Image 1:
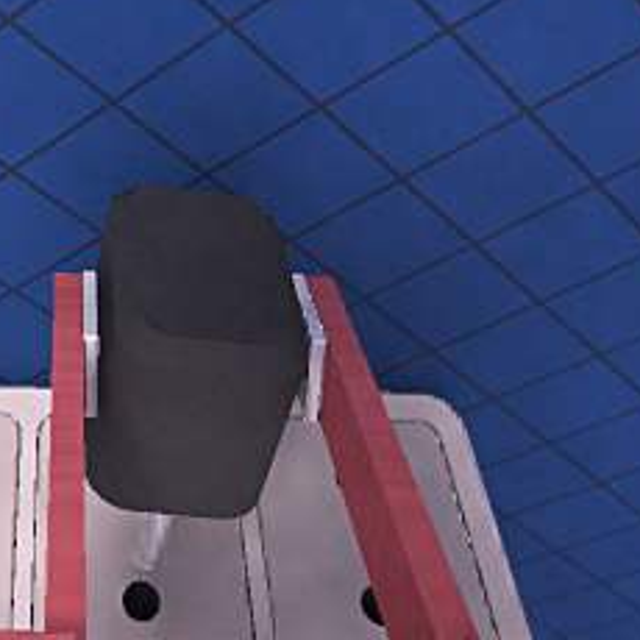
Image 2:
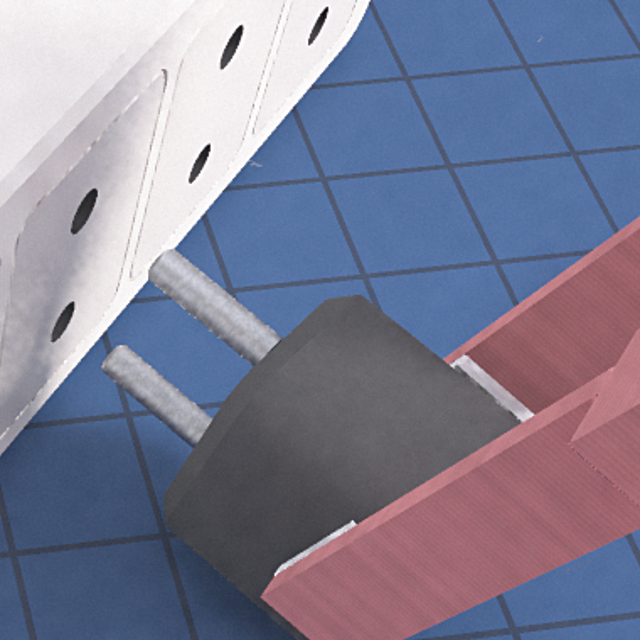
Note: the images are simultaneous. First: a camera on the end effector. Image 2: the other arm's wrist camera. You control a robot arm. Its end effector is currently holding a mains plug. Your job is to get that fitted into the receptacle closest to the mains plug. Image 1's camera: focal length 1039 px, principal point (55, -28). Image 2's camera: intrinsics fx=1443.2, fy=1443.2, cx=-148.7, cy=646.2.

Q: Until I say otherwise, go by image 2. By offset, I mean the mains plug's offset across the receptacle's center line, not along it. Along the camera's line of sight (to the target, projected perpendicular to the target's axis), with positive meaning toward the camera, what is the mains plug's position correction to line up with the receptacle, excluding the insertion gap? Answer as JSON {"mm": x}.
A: {"mm": 1.0}
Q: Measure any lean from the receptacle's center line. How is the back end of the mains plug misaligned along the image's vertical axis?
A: Tilted down
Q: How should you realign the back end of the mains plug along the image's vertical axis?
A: Tilt it up
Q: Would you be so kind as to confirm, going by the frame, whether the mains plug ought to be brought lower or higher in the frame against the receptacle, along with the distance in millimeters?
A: Higher, 1.1 mm
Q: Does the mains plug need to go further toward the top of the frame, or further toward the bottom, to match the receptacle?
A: Further toward the top
